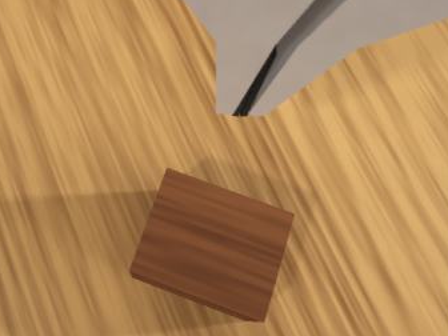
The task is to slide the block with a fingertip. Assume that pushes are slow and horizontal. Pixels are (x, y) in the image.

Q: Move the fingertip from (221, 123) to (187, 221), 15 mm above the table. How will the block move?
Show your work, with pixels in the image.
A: In the image, it goes mostly down.
The center of mass is at (208, 248).
The push's line passes left of the center of mass.
Pushing down, left of the center of mass, turns it counterclockwise.
Answer: It slides, and turns counterclockwise by about 25° (seen from above).
